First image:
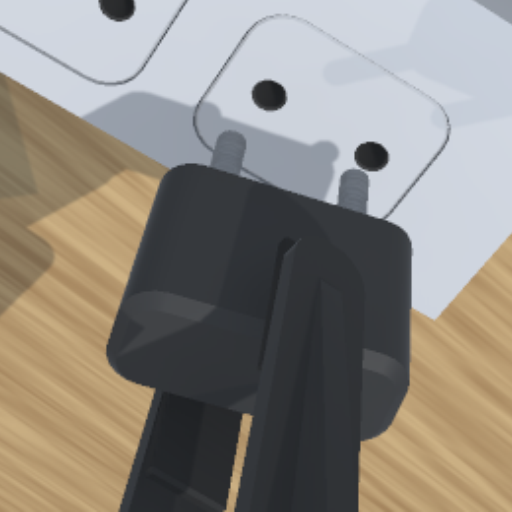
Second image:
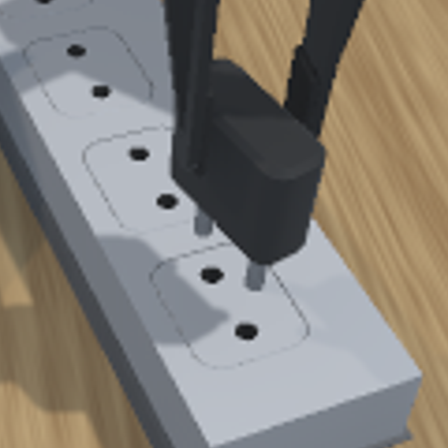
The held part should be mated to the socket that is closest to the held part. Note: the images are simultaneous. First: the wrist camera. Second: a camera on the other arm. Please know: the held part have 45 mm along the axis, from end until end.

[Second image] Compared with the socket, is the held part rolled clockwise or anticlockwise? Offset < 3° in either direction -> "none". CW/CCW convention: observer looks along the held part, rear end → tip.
anticlockwise
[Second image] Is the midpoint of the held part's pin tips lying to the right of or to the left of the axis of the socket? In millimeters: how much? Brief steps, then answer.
Tip at [227, 258], socket at [228, 302]
Gap along the axis ≈ 12.4 mm
Pushed straight in, it lands at [223, 294]
Its miss has a component of 5.9 px to the left
Scale that way ≈ 4.25 px/mm
Offset = 5.9 / 4.25 = 1.4 mm
Final answer: 1.4 mm left
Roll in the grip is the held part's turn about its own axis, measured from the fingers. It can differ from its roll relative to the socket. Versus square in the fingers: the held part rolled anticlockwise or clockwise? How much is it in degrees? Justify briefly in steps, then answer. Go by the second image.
Across its tip, its midline runs from [220, 261] to [235, 254]
Square in the fingers, that would run from [219, 259] to [236, 256]
So it's rolled about 20° anticlockwise
Final answer: 20° anticlockwise
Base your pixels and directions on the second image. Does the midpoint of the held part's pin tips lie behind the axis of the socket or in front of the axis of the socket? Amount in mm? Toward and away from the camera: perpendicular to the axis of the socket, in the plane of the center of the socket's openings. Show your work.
The second image: tip at [227, 258], socket at [228, 302]
The first image: tip at [293, 160], socket at [320, 126]
Let g be the gap along the axis, d the offset away from the second image's camera, and s the offset to the right in the second image
s ≈ -1.4 mm
In the second image it looks 10.0 mm out along the axis: 0.67 g + 0.75 d = 10.0
In the first image it looks 5.8 mm out along the axis: 0.53 g - 0.64 d - 0.56 s = 5.8
Solving: g = 12.3 mm, d = 2.3 mm
Final answer: 2.3 mm behind
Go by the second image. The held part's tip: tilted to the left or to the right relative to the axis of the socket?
left
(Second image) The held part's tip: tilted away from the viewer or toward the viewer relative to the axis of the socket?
away
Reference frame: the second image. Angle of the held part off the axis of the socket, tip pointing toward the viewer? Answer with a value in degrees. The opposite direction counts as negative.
-3
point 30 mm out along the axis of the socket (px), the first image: [291, 239]
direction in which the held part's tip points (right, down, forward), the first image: [0.01, -0.48, 0.88]
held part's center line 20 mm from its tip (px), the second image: [237, 197]
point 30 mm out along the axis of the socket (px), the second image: [239, 209]
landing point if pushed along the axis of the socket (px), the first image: [305, 117]
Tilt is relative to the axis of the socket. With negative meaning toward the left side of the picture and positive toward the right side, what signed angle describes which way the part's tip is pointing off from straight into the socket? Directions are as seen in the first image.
-4°
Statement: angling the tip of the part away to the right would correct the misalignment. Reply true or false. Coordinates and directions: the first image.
true
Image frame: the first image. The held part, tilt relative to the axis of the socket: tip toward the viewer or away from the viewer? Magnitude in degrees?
1° toward
